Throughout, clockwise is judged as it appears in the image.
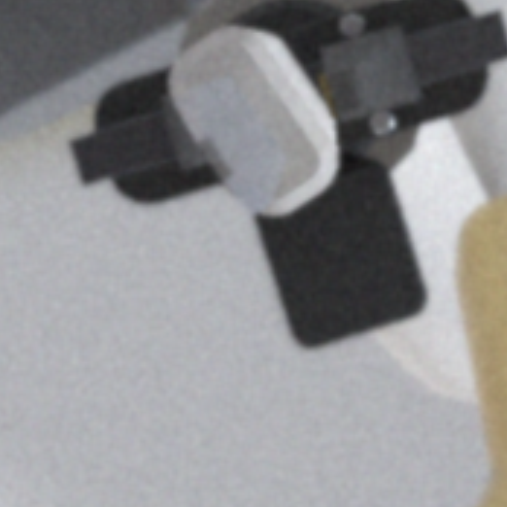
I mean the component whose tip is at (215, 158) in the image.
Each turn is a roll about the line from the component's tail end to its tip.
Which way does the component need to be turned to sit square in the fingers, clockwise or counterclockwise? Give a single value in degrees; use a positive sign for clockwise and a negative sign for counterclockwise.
18
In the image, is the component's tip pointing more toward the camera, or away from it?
Toward
